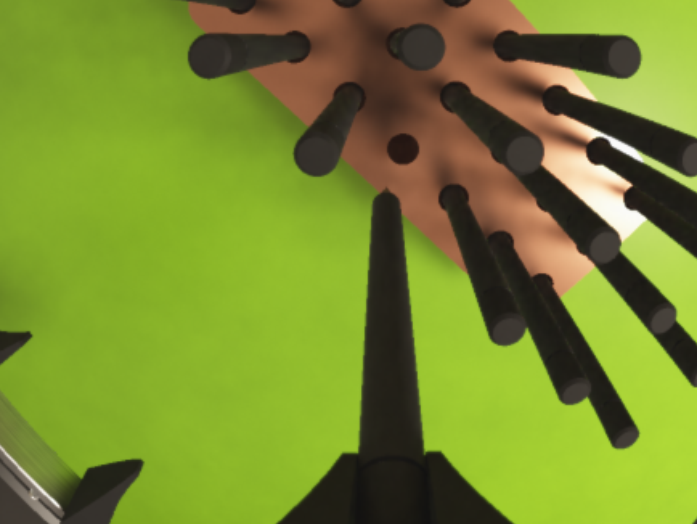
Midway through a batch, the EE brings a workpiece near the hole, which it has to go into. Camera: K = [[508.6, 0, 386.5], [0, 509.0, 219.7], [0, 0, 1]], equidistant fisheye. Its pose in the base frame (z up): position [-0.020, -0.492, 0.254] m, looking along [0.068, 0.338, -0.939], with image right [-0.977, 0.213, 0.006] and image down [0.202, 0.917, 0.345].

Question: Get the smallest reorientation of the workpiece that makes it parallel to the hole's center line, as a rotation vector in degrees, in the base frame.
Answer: [0, 0, 0]
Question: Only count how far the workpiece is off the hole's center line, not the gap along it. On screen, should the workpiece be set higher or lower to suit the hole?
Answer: higher
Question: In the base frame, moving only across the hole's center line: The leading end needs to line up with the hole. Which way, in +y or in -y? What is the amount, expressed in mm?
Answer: -y, 8.1 mm
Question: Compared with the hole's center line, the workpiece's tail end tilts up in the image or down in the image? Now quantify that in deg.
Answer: down, 0.5 degrees
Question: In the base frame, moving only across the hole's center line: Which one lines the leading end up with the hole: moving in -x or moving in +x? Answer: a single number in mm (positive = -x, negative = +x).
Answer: 9.1
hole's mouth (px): (403, 149)
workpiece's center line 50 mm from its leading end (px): (387, 241)
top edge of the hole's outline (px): (403, 133)
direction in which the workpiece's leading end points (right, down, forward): [-0.01, -0.35, 0.94]
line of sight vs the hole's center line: 12.4 degrees
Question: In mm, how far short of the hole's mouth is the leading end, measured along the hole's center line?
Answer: Can't tell exactly when looking along the axis: probably 11 to 33 mm. A side view would settle it.
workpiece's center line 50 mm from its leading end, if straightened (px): (386, 239)
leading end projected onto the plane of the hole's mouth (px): (385, 172)
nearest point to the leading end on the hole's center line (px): (405, 163)
